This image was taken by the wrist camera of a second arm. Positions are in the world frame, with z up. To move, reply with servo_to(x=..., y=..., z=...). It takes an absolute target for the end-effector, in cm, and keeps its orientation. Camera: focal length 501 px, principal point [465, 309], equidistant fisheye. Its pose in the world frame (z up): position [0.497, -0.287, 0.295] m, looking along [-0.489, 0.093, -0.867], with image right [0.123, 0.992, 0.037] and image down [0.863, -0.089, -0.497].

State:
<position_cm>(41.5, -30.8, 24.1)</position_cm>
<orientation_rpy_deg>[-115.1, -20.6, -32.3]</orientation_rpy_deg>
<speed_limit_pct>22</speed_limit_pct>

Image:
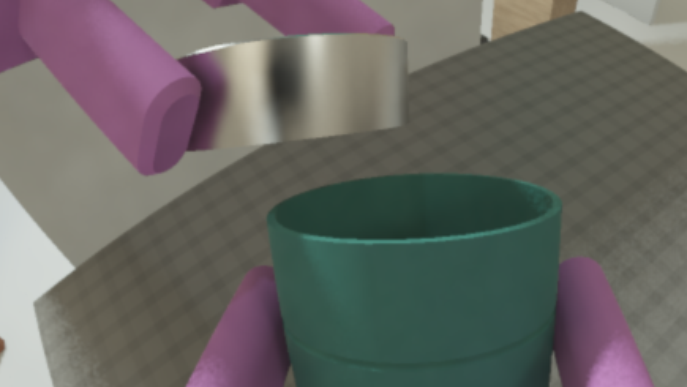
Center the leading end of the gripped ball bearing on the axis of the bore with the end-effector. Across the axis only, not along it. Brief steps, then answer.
Now at (41.5, -30.8, 24.1)
Move by (1.3, 2.3, 0.8)
x: 41.5 + 1.3 = 42.8
y: -30.8 + 2.3 = -28.5
z: 24.1 + 0.8 = 24.9
Answer: servo_to(x=42.8, y=-28.5, z=24.9)
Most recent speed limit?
22%
